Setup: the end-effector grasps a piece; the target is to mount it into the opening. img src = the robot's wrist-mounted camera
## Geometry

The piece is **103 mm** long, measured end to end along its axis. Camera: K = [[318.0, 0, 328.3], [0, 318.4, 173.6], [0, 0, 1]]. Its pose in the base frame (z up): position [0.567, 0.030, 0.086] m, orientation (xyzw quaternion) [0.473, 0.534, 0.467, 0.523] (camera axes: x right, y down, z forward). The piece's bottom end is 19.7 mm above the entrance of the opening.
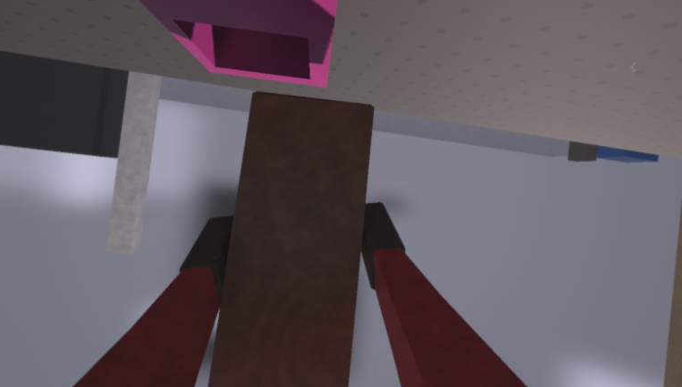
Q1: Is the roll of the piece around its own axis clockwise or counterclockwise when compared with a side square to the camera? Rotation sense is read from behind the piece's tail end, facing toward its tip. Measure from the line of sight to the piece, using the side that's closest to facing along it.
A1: counterclockwise
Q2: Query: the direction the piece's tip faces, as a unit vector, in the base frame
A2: [0.13, -0.01, -0.99]
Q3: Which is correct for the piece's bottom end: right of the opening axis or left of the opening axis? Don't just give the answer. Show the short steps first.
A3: Tip at (314, 116), opening at (253, 55)
Gap along the axis ≈ 19.7 mm
Pushed straight in, it lands at (321, 63)
Its miss has a component of 67.8 px right
Scale that way ≈ 2.73 px/mm
Offset = 67.8 / 2.73 = 24.8 mm
Answer: right
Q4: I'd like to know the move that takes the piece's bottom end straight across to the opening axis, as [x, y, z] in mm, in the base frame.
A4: [-0.9, -25.0, 0.0]
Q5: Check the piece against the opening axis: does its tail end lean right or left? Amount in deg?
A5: 1 degree left
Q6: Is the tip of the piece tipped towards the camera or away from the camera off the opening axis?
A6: away
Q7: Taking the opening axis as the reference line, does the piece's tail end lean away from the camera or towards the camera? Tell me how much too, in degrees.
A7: 7 degrees towards
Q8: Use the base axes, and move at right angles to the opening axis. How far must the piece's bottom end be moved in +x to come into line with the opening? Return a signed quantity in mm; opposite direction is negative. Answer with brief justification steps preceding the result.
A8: Move right ≈ -24.8 mm, along [0.16, 0.99, 0.00]
Move away from the camera ≈ 3.2 mm, along [0.99, -0.16, 0.00]
x: -24.8 × 0.16 + 3.2 × 0.99 = -0.8 mm
Answer: -0.8
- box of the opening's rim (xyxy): [172, 19, 310, 79]
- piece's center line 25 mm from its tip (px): (306, 182)
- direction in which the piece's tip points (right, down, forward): [0.11, -0.98, 0.14]
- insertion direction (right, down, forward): [0.12, -0.99, 0.02]
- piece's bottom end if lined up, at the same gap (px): (247, 107)
